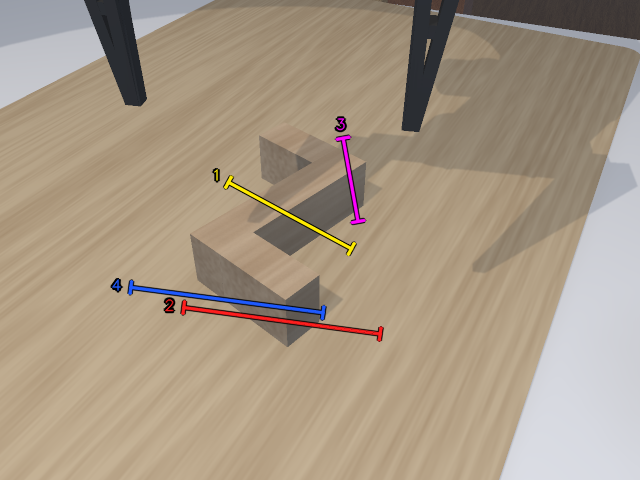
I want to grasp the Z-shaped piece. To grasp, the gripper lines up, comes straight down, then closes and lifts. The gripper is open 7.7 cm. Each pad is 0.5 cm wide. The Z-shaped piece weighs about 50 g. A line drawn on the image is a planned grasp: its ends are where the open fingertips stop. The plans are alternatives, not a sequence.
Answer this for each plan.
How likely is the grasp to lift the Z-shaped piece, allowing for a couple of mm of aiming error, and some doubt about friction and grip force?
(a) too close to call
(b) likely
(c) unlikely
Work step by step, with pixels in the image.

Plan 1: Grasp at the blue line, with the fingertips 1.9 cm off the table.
Open fingertips: (130, 287) and (323, 312)
Way in: clear.
The fingers overlap it by 0.8 cm from their tips.
They meet a corner or a slope.
That's too steep for friction to hold.
Answer: c

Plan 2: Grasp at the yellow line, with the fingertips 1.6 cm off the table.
Open fingertips: (228, 182) and (351, 248)
Way in: clear.
The fingers overlap it by 1.1 cm from their tips.
Width at the pads: 1.8 cm
Once gripped, the pads press on it head-on.
Weight: about 50 g
Center of mass: (285, 218), 0.0 cm horizontally from the middle of where it's gripped
The pads can hold that.
Answer: b
